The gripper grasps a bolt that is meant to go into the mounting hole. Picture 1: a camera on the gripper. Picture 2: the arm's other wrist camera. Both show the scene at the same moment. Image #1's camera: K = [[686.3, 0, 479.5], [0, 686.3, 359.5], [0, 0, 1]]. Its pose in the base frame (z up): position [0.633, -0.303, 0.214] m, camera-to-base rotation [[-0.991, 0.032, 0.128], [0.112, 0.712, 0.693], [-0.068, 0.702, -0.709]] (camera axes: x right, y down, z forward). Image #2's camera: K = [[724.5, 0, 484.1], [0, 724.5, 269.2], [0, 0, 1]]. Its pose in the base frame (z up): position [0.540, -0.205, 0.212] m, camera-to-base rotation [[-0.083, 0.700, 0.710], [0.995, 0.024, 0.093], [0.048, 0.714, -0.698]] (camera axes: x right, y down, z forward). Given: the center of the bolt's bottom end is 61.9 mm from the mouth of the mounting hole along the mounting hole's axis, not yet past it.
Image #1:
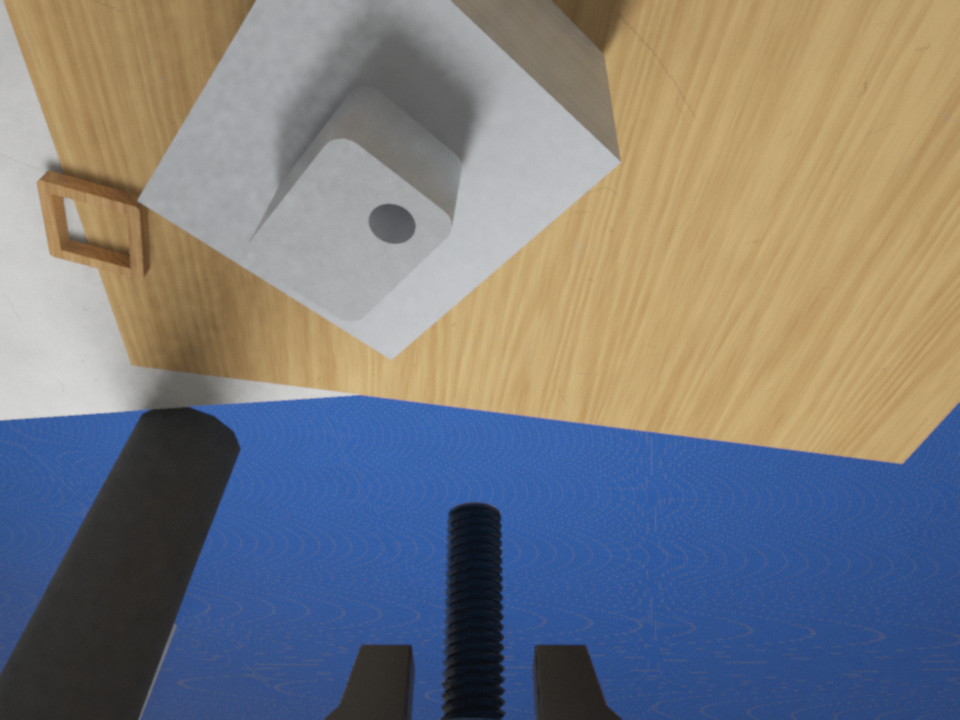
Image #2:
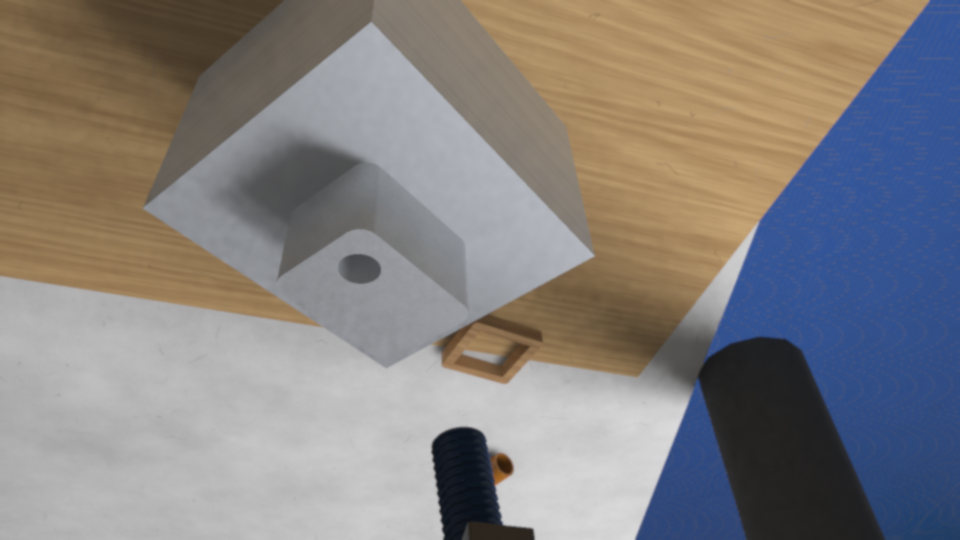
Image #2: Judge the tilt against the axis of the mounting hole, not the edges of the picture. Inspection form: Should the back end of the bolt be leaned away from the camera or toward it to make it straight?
The back end should be leaned 3° away from the camera.
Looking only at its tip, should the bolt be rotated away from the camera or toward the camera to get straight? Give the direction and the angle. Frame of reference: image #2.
Toward the camera, 3°
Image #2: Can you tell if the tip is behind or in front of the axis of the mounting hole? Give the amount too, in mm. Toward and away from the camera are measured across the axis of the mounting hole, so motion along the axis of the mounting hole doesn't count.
In front, 21.4 mm
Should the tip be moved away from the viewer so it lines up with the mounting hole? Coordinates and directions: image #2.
Yes
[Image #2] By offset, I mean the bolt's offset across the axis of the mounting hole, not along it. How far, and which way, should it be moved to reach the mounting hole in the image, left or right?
21.7 mm left
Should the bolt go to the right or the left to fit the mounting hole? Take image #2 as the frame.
It should go to the left.
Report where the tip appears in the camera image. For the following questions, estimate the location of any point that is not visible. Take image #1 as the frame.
[474, 513]
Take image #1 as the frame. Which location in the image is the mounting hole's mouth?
[392, 224]
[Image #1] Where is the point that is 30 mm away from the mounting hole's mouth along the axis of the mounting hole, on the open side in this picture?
[367, 310]
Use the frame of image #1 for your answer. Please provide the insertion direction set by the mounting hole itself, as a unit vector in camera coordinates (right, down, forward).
[0.07, -0.70, 0.71]
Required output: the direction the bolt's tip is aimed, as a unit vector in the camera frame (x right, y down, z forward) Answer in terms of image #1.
[0.00, -0.78, 0.63]
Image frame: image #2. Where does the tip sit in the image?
[458, 442]
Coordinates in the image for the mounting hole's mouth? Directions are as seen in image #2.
[359, 269]
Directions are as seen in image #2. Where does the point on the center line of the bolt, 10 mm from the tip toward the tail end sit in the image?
[467, 493]
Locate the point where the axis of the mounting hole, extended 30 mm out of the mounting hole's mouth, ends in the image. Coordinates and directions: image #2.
[349, 365]
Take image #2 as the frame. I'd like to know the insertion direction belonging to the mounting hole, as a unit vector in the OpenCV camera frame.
[-0.05, -0.71, 0.70]
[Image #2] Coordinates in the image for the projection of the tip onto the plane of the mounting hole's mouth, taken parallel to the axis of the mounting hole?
[452, 209]
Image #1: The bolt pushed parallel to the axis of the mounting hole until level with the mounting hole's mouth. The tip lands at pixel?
[493, 296]
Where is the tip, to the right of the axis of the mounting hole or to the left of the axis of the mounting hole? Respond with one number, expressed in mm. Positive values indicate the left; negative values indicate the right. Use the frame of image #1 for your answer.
-26.3
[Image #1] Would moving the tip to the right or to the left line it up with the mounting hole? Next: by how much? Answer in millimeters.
Left, 26.3 mm
